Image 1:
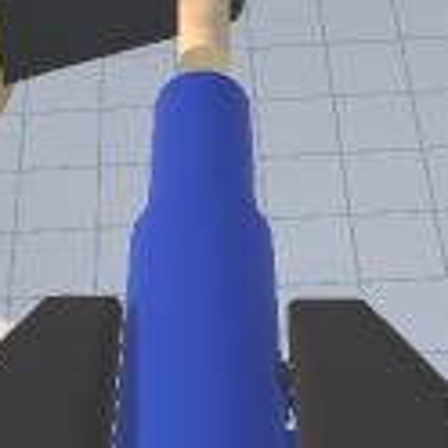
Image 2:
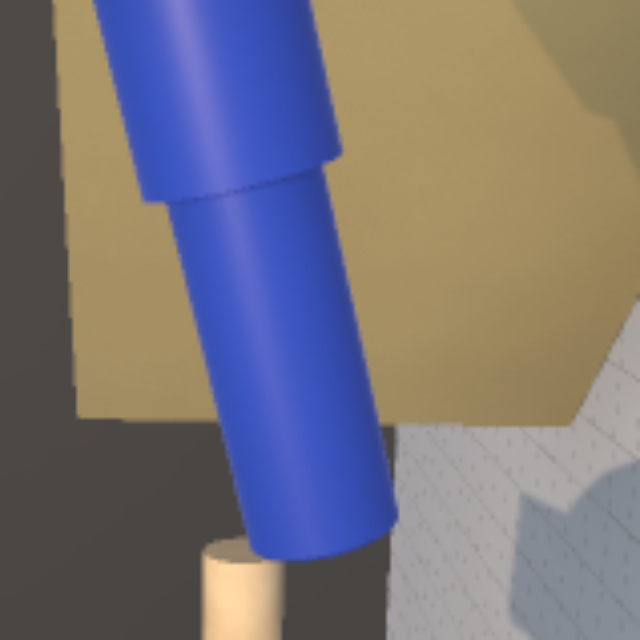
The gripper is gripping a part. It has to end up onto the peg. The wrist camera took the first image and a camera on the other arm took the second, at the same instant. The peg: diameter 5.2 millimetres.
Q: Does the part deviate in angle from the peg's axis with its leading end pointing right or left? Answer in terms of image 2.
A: Right
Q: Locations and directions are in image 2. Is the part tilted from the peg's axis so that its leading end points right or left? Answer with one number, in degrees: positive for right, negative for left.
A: 14
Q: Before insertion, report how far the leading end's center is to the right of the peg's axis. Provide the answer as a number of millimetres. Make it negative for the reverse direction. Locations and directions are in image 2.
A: 5.3
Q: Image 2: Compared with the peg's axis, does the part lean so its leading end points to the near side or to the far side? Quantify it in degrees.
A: Far side, 1°
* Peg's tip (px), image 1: [204, 64]
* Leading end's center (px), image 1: [202, 111]
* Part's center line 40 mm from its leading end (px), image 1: [200, 372]
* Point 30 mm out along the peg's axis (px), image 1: [204, 302]
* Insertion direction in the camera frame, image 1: [0.03, -0.64, 0.77]
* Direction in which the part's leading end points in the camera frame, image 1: [0.04, -0.44, 0.90]
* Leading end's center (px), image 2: [325, 533]
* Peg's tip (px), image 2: [243, 550]
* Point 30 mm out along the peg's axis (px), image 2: [247, 77]
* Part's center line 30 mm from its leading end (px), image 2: [217, 70]
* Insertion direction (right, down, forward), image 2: [0.00, 0.96, 0.26]
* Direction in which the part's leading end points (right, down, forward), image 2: [0.23, 0.94, 0.26]
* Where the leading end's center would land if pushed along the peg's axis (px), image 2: [324, 551]
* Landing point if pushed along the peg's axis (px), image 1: [202, 102]
